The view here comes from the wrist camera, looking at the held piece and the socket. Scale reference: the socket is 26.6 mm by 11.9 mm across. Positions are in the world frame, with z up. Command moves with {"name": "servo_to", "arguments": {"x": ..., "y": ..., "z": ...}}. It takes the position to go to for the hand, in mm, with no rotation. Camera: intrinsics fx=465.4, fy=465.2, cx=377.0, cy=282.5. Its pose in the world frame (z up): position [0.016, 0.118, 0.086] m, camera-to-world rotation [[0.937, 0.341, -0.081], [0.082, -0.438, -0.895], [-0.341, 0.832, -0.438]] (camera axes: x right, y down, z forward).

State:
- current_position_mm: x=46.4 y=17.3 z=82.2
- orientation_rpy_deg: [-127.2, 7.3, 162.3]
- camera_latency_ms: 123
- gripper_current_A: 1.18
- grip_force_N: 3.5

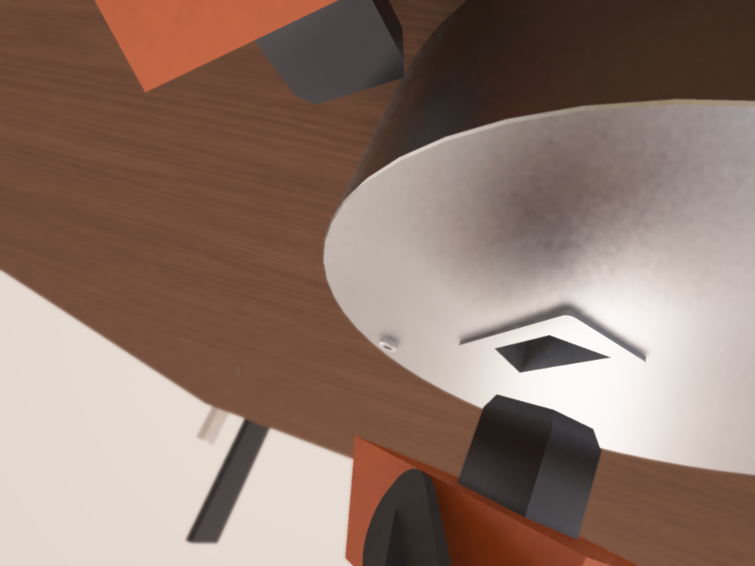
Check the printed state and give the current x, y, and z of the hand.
x=46.4 y=17.3 z=82.2

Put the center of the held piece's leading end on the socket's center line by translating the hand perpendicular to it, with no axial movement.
{"name": "servo_to", "arguments": {"x": 46.1, "y": 14.7, "z": 82.2}}

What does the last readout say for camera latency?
123 ms
